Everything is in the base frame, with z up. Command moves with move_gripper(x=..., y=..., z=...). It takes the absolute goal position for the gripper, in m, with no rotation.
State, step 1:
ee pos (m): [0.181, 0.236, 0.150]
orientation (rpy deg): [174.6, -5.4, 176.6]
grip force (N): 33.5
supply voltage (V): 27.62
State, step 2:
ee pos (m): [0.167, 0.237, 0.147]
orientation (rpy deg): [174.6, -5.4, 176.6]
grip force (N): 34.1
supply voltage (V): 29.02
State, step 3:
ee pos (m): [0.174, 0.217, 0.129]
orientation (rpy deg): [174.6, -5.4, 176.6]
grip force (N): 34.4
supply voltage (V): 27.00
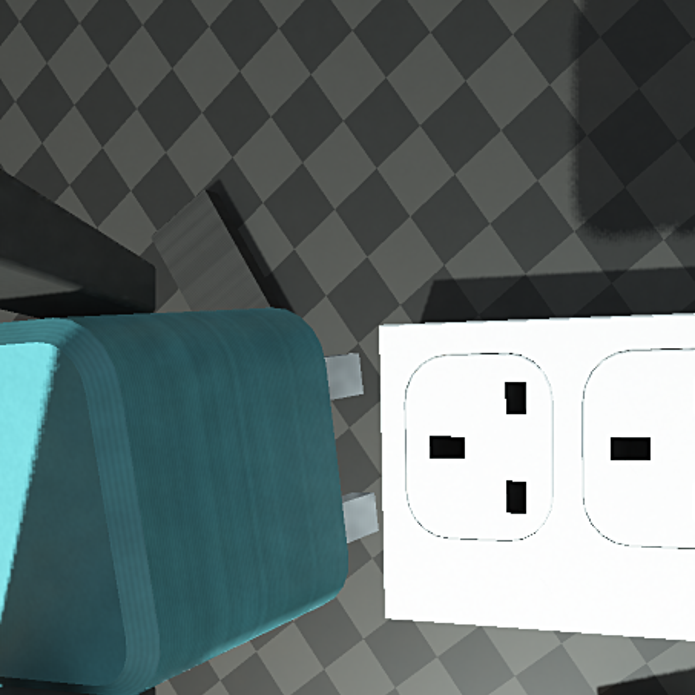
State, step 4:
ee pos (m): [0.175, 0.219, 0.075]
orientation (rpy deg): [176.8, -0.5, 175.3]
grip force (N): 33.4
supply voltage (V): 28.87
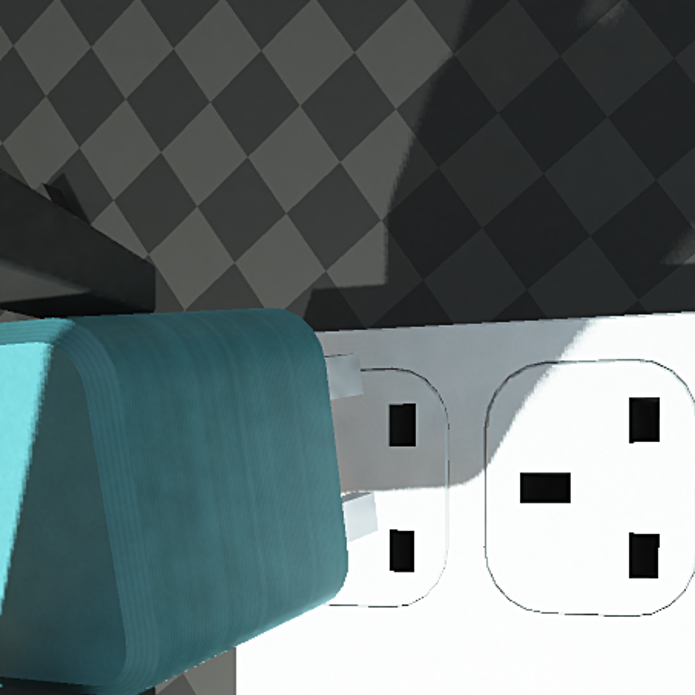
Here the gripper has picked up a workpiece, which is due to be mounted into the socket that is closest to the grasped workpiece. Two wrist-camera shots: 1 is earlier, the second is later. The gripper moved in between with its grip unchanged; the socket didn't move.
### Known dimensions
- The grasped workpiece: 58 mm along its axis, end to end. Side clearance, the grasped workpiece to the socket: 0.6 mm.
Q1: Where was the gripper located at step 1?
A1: [0.181, 0.236, 0.150]
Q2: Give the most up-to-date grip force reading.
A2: 33.4 N
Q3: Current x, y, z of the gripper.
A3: [0.175, 0.219, 0.075]
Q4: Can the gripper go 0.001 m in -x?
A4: move_gripper(x=0.174, y=0.219, z=0.075)
